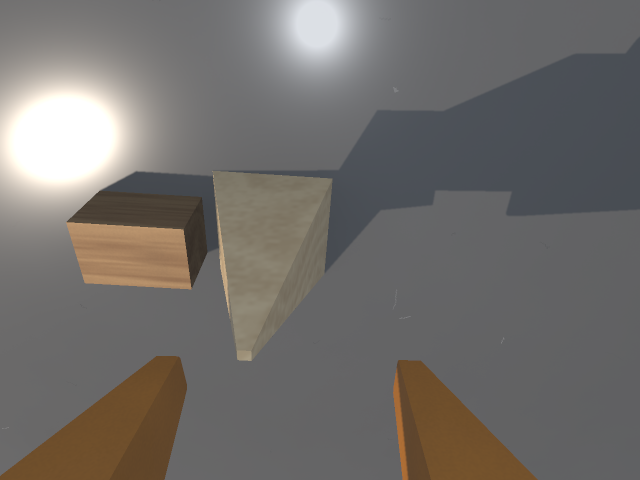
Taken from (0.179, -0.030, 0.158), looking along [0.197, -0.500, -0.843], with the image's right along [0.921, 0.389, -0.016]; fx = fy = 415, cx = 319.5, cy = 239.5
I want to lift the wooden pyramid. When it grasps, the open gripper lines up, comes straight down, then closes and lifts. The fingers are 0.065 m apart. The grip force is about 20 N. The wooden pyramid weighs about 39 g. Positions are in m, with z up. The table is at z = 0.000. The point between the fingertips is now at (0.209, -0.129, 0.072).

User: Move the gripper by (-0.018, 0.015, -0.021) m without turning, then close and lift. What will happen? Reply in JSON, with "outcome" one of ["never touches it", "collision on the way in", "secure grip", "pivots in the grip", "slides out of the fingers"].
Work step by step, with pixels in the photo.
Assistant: Open fingertips: (158, 275) and (360, 279)
Their height above the table: 0.052 m
Way in: clear.
The fingers overlap it by 0.016 m from their tips.
Width at the pads: 0.017 m
Once gripped, the pads press on it about 15° from head-on.
Weight: about 39 g
Center of mass: (267, 251), 0.006 m horizontally from the middle of where it's gripped
The pads can hold that.
Answer: {"outcome": "secure grip"}

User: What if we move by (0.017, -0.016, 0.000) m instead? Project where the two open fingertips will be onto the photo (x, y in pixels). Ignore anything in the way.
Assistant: (224, 415) and (418, 418)

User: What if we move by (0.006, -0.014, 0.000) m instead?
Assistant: (192, 403) and (391, 406)

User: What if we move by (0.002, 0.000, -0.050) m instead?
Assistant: (223, 274) and (382, 277)

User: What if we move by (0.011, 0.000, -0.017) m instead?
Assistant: (229, 341) and (417, 344)

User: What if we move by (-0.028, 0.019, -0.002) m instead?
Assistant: (100, 297) and (337, 301)

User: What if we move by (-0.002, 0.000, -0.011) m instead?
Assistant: (187, 342) and (384, 346)

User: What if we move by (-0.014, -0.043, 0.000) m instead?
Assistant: (115, 435) and (299, 439)

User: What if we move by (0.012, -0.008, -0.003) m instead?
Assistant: (215, 389) and (413, 393)
